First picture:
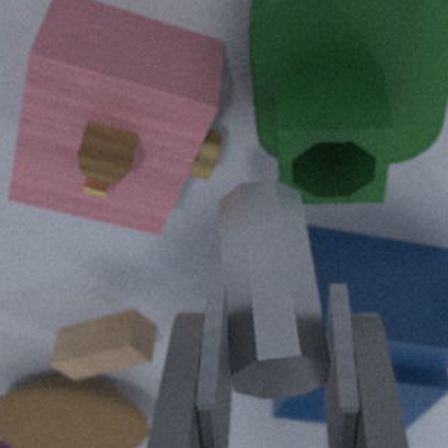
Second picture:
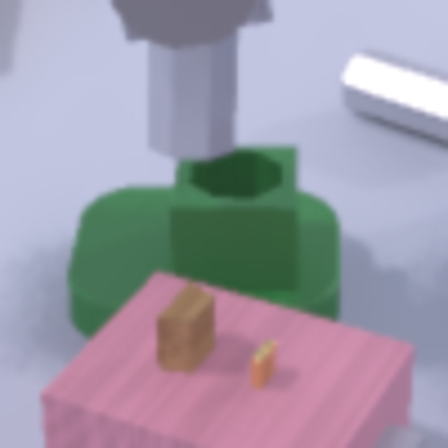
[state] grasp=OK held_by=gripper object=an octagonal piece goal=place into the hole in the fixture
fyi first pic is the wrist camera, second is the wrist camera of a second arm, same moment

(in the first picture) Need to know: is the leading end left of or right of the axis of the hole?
Left

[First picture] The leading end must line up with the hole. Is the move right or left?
Right

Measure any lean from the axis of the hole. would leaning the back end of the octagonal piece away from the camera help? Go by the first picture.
no

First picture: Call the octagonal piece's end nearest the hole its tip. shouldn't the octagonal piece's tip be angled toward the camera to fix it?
no

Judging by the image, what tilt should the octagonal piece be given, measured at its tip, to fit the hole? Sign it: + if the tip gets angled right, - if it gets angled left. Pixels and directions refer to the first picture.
7°

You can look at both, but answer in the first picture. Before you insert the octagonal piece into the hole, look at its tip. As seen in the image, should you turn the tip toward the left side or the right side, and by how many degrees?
The right side, 7 degrees

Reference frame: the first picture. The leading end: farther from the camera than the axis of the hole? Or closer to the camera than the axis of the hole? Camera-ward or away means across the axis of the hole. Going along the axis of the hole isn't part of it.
Closer

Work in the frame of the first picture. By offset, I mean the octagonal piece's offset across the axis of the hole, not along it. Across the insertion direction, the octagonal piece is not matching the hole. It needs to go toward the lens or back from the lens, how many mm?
Back from the lens, 6.6 mm.

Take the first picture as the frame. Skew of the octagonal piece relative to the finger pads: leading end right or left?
Left
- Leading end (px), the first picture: (260, 206)
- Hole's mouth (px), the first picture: (333, 170)
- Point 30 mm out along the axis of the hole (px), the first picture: (344, 312)
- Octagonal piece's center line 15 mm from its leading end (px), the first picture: (269, 284)
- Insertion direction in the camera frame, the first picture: [0.03, -0.73, 0.68]
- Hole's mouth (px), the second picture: (236, 174)
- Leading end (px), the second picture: (191, 141)
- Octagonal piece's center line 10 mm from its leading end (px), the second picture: (192, 82)
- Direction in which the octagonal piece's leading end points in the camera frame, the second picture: [-0.02, 0.93, 0.37]
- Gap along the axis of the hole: 13.5 mm
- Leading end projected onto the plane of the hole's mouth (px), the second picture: (193, 215)
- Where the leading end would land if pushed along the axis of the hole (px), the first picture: (261, 149)

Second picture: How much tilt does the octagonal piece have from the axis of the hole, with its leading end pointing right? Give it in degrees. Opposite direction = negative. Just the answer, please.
-2
